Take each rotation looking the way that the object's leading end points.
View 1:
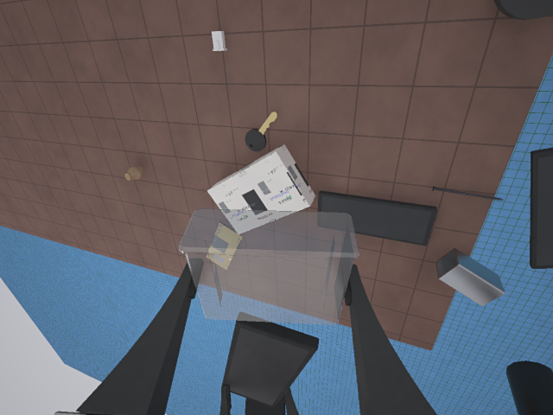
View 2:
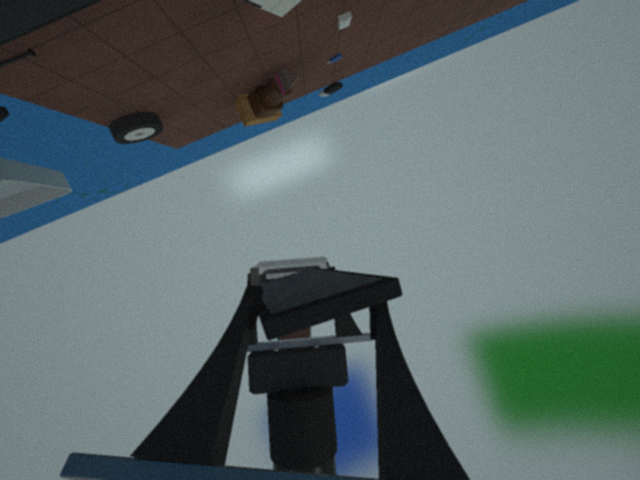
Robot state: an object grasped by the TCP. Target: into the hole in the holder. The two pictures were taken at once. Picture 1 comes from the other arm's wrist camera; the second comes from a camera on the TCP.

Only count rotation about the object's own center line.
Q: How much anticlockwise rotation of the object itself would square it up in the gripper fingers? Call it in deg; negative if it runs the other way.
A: -18

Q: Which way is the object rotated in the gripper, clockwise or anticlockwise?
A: Anticlockwise
